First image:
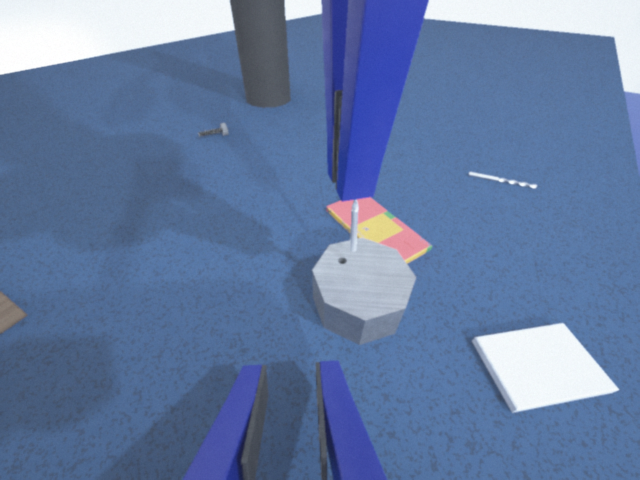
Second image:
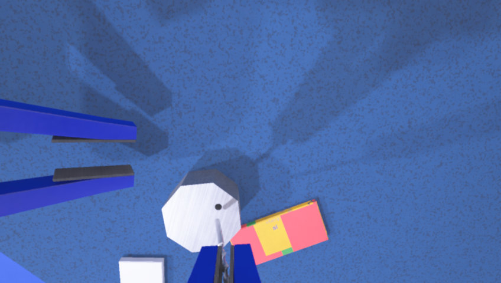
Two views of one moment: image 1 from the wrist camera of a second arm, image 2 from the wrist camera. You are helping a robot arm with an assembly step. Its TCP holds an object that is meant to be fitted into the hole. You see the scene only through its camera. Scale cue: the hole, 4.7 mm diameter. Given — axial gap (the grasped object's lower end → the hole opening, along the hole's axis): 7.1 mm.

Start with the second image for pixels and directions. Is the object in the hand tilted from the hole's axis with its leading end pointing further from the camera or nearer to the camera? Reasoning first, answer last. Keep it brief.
Leading end at [217, 220]
30 mm back along its center line: [222, 254]
If it were straight, that would be at [212, 255]
The difference has a component of 1.7 px nearer to the camera
At about 1.77 px/mm, that's 1.7 / 1.77 = 1.0 mm
Its tail end leans asin(1.0 / 30) = 2° that way, so its leading end points further from the camera
Answer: Further
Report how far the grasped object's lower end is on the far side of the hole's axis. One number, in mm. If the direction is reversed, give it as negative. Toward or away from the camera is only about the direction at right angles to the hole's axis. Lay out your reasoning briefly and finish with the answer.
The second image: leading end at [217, 220], hole at [218, 206]
The first image: leading end at [353, 250], hole at [342, 260]
Let g be the gap along the axis, d the offset away from the second image's camera, and s the offset to the right in the second image
s ≈ 0.5 mm
In the second image it looks 7.9 mm out along the axis: 0.5 g + 0.87 d = 7.9
In the first image it looks 5.7 mm out along the axis: 0.65 g + 0.14 d + 0.74 s = 5.7
Solving: g = 7.1 mm, d = 5.0 mm
Answer: +5.0
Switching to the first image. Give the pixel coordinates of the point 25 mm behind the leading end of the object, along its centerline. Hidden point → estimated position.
[354, 206]
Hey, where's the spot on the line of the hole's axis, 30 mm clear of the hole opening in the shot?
[346, 216]
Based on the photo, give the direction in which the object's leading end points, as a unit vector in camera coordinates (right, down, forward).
[0.04, 0.81, 0.58]
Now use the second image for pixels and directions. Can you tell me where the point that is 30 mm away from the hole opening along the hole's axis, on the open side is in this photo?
[213, 237]
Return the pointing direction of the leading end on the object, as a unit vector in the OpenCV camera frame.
[-0.23, -0.23, 0.95]
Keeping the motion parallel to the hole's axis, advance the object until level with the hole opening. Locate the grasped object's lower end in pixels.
[218, 214]
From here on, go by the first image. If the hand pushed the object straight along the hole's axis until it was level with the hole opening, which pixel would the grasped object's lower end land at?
[351, 259]
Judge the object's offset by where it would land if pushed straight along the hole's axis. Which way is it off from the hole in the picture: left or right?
Right
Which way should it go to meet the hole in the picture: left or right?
Left
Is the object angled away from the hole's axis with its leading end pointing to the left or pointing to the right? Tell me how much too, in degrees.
Right, 4°
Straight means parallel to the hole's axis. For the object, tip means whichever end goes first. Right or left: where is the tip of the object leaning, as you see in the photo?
right
